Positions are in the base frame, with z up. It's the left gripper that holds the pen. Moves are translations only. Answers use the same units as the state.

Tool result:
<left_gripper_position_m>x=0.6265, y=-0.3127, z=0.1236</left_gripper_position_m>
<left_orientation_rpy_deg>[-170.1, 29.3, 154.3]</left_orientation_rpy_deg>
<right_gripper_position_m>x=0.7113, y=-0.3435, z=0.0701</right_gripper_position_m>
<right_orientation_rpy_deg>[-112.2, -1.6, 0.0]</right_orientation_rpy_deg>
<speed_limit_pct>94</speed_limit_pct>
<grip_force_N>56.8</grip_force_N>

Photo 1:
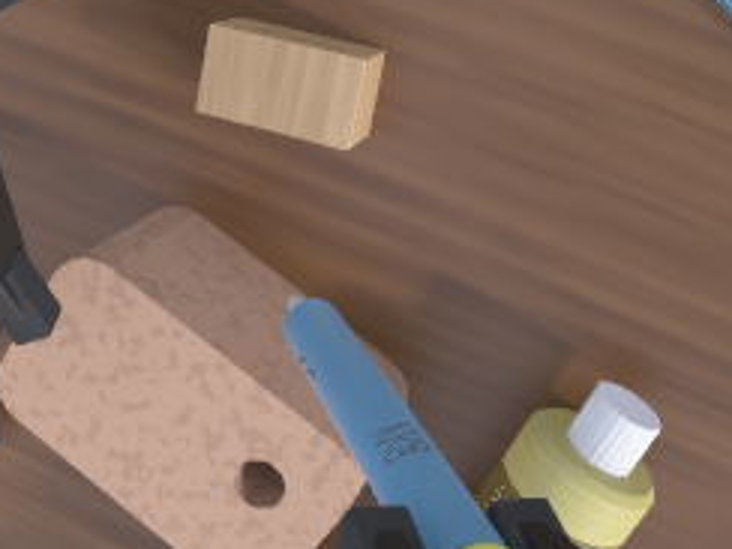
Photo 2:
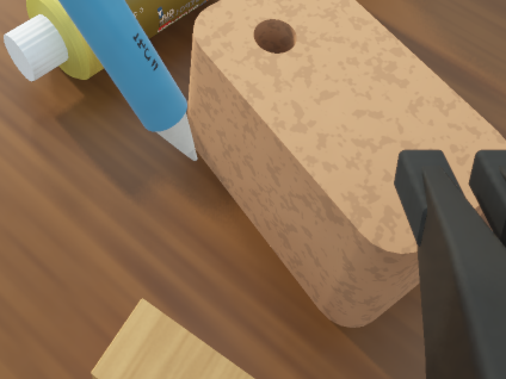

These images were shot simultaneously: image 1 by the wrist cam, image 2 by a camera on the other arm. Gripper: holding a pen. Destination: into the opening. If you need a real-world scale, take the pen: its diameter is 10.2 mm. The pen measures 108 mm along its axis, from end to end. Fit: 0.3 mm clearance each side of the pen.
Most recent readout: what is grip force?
56.8 N

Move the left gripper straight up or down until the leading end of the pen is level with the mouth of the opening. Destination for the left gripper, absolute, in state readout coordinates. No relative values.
x=0.6265, y=-0.3127, z=0.1232

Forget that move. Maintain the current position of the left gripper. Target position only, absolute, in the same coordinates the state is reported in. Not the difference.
x=0.6265, y=-0.3127, z=0.1236
